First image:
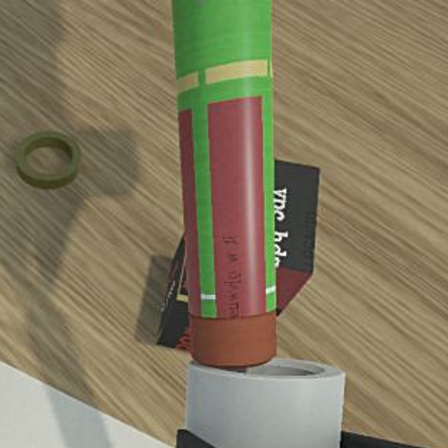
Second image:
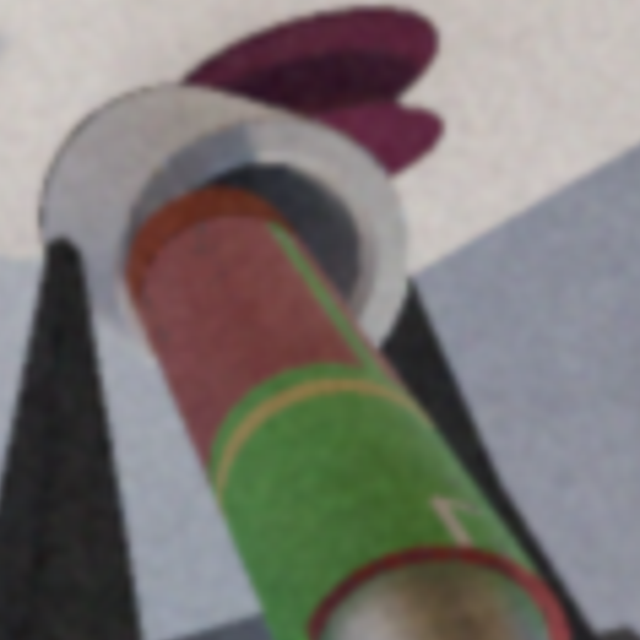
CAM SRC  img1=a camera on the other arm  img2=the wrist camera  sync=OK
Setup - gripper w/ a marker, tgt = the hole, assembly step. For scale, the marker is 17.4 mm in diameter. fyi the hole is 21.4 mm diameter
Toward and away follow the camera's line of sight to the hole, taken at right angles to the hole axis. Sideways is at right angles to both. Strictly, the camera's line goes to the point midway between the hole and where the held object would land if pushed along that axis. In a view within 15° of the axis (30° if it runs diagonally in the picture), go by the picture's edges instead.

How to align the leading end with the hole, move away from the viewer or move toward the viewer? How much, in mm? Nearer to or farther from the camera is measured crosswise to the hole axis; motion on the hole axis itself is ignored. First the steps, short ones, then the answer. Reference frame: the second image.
The second image: leading end at (209, 265), hole at (263, 264)
The first image: leading end at (232, 358), hole at (262, 365)
Let g be the gap along the axis, d the offset away from the second image's camera, and s the offset downward in the second image
s ≈ 2.8 mm
In the second image it looks -4.6 mm out along the axis: 0.35 g + 0.94 d - 0.02 s = -4.6
In the first image it looks 1.3 mm out along the axis: 0.99 g - 0.04 d - 0.14 s = 1.3
Solving: g = 1.5 mm, d = -5.4 mm
=> away, 5.4 mm
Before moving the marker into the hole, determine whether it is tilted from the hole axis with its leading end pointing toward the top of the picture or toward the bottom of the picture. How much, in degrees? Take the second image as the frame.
up, 10 degrees
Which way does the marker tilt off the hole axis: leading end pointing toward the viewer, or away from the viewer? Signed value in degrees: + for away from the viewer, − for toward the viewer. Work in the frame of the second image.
1
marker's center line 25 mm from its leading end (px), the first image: (228, 243)
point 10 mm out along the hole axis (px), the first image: (265, 319)
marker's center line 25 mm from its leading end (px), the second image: (256, 349)
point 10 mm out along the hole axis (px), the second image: (295, 282)
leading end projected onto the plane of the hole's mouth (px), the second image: (205, 263)
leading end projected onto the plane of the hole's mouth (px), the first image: (232, 364)
